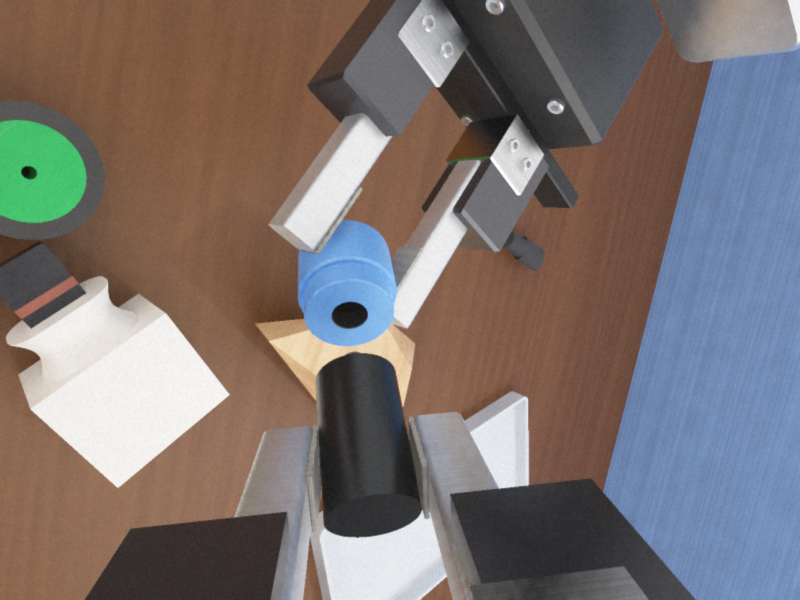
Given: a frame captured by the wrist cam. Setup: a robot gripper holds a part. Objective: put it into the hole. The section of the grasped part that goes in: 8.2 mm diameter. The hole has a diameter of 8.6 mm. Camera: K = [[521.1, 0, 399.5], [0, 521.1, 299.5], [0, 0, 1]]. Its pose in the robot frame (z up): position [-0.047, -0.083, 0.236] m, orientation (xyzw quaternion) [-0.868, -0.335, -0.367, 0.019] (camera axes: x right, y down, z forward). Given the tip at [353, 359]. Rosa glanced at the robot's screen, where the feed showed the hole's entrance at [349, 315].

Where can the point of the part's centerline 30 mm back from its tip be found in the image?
[368, 479]

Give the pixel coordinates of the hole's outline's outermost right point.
[367, 313]

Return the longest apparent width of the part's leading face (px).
24 px

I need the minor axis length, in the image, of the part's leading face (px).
15 px

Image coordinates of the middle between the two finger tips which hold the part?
[365, 443]

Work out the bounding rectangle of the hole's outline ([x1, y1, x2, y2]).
[332, 302, 367, 328]

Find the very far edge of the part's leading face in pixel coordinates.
[354, 366]

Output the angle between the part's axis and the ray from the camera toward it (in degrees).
51 degrees

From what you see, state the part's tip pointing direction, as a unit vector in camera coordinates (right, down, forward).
[-0.16, -0.70, 0.70]

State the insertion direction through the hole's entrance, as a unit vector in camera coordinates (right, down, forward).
[-0.14, -0.65, 0.75]

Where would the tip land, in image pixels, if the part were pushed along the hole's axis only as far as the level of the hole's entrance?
[350, 330]

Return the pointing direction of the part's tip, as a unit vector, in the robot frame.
[-0.06, 0.64, -0.76]

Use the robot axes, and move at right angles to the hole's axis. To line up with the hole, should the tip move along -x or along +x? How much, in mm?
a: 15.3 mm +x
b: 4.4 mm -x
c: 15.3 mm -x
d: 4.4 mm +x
b

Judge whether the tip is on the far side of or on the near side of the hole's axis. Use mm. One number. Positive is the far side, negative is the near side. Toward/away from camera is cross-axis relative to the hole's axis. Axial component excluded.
+5.1

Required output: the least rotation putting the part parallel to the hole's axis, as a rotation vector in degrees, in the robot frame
[-1, -3, -3]

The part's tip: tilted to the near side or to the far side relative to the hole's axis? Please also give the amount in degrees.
Near side, 4 degrees

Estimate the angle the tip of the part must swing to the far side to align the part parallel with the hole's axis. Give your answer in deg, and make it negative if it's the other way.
+4
